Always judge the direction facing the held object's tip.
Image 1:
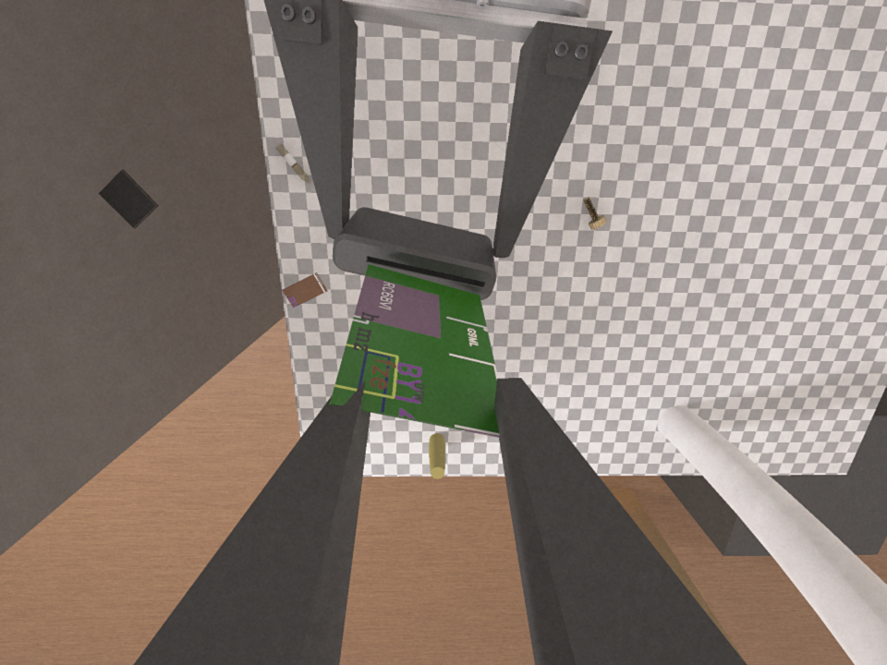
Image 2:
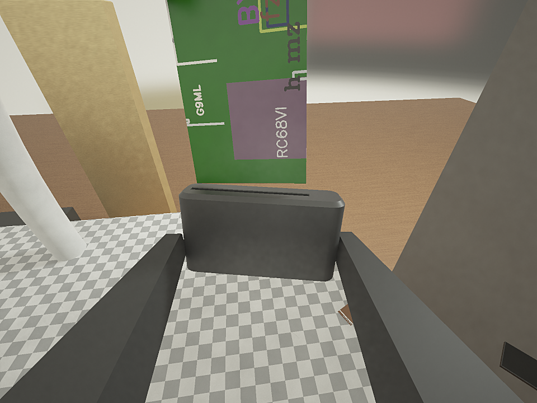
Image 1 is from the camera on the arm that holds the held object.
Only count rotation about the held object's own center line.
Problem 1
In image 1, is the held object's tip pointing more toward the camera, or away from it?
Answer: away
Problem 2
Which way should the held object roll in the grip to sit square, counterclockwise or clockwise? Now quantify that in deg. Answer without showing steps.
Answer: 18° clockwise
